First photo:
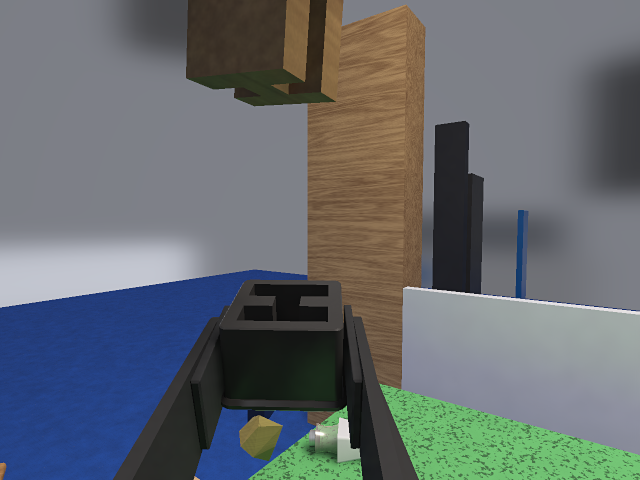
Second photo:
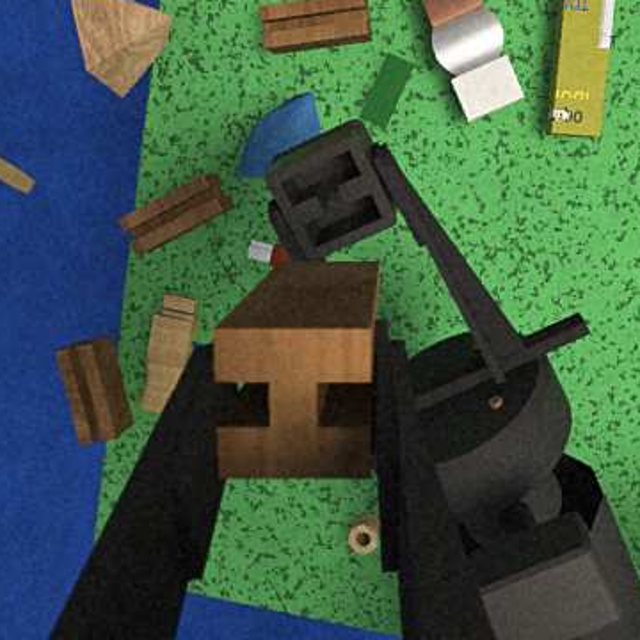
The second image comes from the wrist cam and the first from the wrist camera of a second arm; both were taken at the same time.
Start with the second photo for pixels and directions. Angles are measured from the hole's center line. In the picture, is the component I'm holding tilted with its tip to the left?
No
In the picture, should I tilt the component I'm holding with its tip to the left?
Yes
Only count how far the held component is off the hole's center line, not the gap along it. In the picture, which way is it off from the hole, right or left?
right
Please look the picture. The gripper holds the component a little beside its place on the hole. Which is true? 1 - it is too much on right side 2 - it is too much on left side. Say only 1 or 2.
1
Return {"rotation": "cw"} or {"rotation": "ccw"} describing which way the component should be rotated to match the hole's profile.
{"rotation": "ccw"}
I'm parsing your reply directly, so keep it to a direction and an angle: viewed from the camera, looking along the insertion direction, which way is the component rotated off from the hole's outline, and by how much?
clockwise 25.0°
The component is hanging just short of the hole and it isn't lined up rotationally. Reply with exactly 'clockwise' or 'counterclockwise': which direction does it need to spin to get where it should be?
counterclockwise
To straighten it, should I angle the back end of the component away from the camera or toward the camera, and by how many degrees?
Away from the camera, 10.4 degrees
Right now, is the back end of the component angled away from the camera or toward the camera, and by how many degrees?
Toward the camera, 10.4 degrees
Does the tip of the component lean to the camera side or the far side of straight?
It leans to the far side, by 10.4°.
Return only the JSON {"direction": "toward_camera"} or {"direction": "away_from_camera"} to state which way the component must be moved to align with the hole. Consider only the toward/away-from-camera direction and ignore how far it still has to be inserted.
{"direction": "toward_camera"}
